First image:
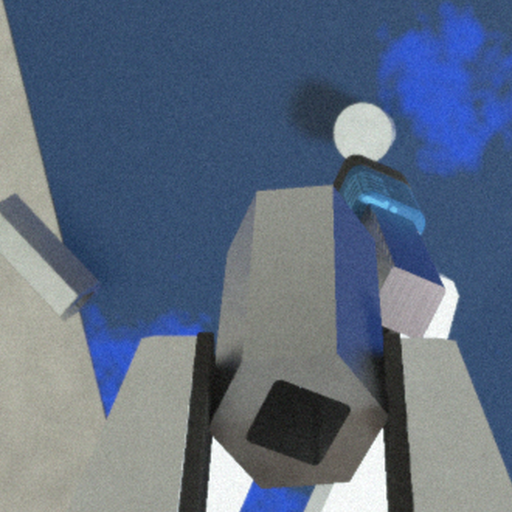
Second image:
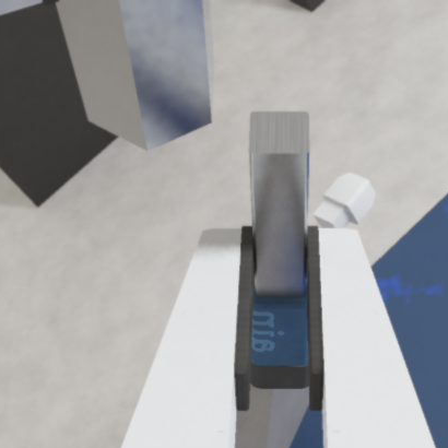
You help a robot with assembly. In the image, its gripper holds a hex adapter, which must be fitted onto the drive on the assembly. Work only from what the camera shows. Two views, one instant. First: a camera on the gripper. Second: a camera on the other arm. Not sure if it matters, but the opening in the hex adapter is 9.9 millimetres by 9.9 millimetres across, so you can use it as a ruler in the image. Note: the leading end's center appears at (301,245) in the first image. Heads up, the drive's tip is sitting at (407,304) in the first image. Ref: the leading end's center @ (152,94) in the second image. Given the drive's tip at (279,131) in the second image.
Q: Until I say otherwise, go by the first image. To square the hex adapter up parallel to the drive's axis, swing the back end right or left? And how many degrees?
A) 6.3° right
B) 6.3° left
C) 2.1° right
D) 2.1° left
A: A

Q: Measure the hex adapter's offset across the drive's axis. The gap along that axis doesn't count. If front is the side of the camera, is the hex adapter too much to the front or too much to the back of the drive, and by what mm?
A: Too much to the front, 15.3 mm.

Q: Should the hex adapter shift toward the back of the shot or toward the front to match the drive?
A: Toward the back

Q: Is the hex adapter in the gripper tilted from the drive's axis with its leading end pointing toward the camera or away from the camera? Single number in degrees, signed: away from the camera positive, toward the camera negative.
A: -9.9

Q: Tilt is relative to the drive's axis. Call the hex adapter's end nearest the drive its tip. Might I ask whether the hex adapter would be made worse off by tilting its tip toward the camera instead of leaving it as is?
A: Yes
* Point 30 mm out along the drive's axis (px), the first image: (435,378)
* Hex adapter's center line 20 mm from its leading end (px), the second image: (137,4)
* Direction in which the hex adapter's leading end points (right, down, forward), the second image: [-0.03, 0.45, 0.90]
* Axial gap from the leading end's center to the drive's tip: 4.9 mm
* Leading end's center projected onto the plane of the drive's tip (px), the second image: (156,117)
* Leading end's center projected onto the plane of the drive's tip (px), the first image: (299,236)

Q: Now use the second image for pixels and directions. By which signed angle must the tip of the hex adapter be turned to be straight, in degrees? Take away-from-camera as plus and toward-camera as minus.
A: -11.7°
